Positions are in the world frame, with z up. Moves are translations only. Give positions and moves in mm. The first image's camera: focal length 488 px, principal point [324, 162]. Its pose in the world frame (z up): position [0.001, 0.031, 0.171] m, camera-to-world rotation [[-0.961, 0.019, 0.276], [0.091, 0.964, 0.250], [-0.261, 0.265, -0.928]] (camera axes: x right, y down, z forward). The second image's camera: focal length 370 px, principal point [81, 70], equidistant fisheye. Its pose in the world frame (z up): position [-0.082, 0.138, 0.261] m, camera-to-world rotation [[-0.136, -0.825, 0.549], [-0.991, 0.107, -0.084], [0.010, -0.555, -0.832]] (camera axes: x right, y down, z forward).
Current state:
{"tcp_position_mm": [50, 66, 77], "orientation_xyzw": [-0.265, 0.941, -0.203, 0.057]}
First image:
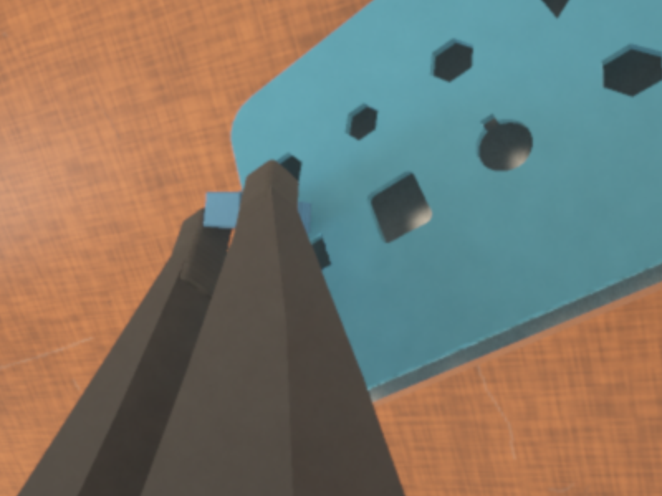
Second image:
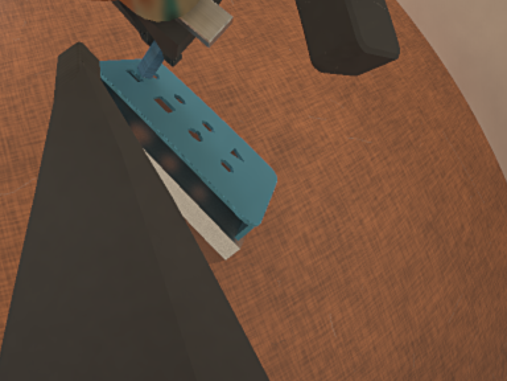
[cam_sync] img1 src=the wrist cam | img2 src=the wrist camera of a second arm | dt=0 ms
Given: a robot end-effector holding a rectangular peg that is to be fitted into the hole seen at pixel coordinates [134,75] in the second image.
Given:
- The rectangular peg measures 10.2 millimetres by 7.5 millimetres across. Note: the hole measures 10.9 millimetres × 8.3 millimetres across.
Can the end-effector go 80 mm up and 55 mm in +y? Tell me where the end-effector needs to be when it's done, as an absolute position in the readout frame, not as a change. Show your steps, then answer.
Now at [50, 66, 77]
Move by [0, 55, 80]
x: 50 + 0 = 50
y: 66 + 55 = 121
z: 77 + 80 = 157
Answer: [50, 121, 157]

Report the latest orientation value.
[-0.265, 0.941, -0.203, 0.057]
